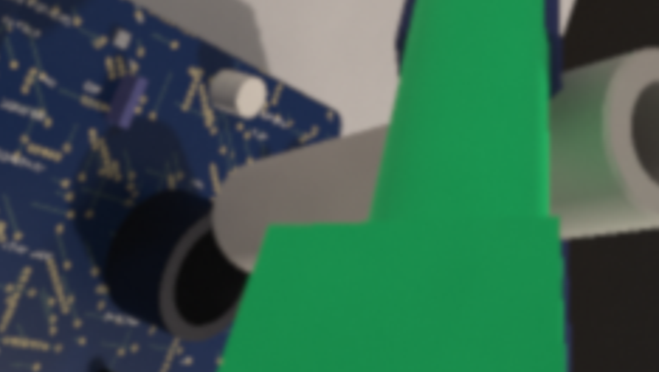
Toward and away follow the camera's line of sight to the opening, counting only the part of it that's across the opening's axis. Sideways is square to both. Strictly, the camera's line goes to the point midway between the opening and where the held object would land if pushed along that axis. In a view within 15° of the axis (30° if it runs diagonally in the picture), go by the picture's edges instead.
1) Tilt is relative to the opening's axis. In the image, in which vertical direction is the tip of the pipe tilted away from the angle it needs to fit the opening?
Down
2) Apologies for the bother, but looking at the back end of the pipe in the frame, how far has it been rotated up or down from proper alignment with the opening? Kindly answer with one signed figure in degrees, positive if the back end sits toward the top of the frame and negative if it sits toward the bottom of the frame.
+13°
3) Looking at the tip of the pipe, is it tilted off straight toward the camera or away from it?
Away
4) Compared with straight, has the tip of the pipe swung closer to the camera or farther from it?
farther
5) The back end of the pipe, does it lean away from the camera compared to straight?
No
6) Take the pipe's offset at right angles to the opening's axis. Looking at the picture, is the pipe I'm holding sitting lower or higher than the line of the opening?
higher
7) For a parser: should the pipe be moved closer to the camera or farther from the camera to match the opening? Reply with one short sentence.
It should be moved farther from the camera.
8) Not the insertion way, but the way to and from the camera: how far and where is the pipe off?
13 mm too close to the camera
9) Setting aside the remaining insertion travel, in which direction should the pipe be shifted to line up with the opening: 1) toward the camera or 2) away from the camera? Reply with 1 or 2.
2
